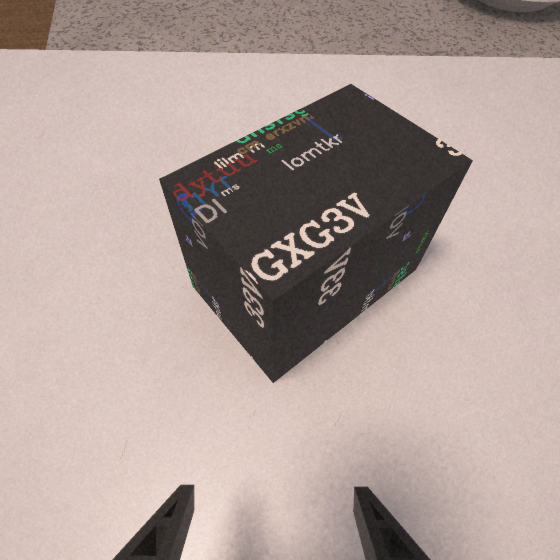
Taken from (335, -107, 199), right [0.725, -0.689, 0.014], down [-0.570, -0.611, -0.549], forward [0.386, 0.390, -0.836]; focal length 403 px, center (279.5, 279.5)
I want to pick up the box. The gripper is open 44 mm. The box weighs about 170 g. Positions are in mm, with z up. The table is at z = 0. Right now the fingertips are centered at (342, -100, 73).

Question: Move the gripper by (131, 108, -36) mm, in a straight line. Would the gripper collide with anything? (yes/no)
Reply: yes

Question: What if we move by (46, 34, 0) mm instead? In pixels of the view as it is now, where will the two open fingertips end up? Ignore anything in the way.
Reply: (241, 316) and (366, 318)

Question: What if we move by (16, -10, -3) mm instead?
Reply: (261, 481) and (414, 483)

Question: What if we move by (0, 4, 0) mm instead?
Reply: (186, 486) and (344, 488)

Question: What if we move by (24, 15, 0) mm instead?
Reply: (227, 397) and (367, 399)
